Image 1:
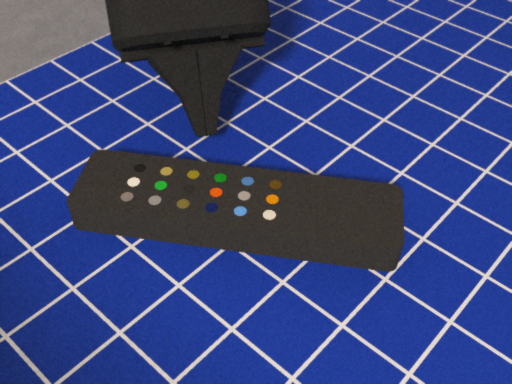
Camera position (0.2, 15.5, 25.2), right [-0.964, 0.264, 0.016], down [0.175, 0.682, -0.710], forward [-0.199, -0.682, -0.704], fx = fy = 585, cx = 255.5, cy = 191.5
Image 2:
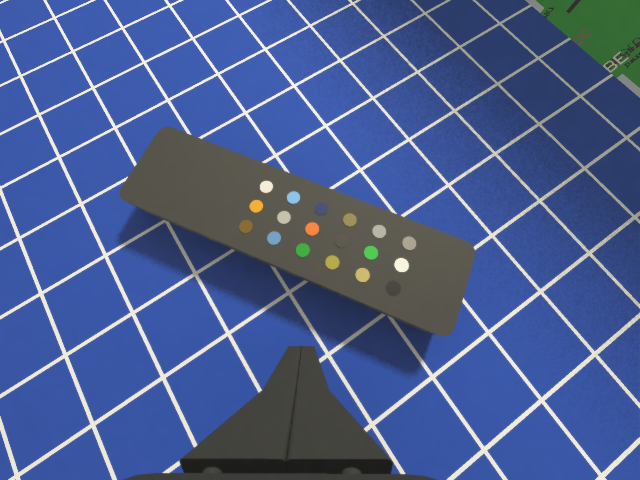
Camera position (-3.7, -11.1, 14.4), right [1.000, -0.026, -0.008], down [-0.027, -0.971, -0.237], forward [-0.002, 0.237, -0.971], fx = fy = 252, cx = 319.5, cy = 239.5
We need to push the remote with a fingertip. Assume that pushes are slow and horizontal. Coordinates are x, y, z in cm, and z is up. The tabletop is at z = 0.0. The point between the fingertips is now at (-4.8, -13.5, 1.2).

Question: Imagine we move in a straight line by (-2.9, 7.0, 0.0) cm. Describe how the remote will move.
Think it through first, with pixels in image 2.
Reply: The push goes from (301, 352) to (248, 217).
In image 2, it goes mostly up.
The center of mass is at (293, 225).
The push's line passes left of the center of mass.
Pushing up, left of the center of mass, turns it clockwise.
Answer: It slides, and turns clockwise by about 15° (seen from above).

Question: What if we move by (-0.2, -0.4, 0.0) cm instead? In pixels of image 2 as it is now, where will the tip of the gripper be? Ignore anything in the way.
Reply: (296, 361)

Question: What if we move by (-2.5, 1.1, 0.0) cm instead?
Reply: (251, 329)

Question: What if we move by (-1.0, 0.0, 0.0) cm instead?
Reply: (281, 352)
